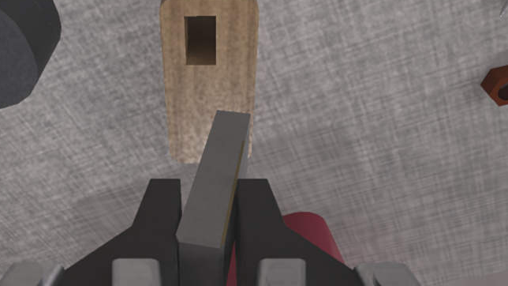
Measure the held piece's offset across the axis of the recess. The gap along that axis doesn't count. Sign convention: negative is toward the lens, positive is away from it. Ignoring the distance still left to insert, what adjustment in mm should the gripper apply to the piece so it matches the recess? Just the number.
-3
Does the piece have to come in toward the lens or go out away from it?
in
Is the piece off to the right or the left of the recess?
It's off to the right.
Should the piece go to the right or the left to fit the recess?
It should go to the left.
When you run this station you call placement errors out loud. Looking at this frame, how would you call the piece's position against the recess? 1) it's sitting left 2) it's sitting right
2
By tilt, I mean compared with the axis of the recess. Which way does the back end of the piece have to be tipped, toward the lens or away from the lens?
Away from the lens
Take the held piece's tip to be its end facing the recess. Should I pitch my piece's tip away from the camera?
No.
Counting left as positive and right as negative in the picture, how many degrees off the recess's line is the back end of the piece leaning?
11°
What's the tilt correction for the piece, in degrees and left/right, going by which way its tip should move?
11° left
